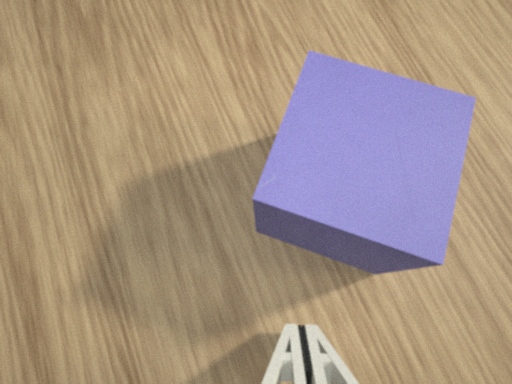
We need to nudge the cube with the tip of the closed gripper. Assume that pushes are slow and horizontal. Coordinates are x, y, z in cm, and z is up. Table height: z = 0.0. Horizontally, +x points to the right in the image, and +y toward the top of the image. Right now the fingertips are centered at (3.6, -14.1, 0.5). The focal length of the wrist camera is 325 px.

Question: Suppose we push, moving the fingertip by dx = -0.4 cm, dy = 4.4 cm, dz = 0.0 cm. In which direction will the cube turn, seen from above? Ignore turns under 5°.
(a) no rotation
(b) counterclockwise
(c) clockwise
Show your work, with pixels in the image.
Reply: The push goes from (300, 333) to (285, 212).
In the image, it goes mostly up.
The center of mass is at (346, 176). Projected to the push's height, it's at (334, 193).
The push's line passes left of the center of mass.
Pushing up, left of the center of mass, turns it clockwise.
Answer: c

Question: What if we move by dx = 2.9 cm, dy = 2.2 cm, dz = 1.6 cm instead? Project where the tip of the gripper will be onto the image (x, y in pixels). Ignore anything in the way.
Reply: (392, 267)
